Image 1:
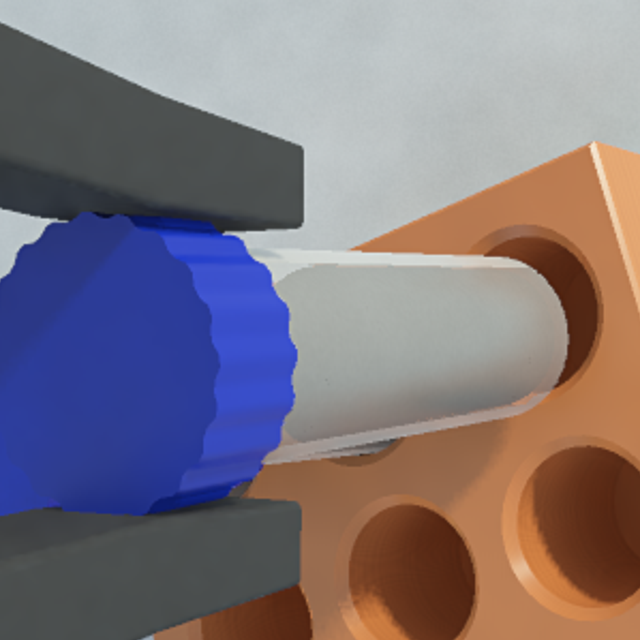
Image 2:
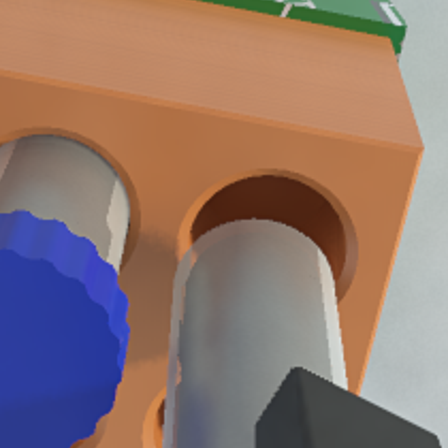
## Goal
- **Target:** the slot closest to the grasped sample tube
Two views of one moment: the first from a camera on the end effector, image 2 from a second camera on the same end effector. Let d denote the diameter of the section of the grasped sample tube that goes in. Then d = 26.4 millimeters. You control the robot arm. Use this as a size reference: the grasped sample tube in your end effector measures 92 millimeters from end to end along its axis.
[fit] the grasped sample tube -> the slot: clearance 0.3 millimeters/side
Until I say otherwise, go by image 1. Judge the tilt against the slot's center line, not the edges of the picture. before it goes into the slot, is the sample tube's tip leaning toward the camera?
no

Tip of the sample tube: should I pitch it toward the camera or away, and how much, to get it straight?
Toward, 2°

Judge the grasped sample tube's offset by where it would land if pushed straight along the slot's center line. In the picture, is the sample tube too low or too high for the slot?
It's too low in the picture.

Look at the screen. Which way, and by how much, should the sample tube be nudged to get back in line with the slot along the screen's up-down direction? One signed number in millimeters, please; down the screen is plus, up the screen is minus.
-3.8 mm

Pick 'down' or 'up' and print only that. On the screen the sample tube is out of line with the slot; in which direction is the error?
down

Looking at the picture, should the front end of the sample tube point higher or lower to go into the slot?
lower
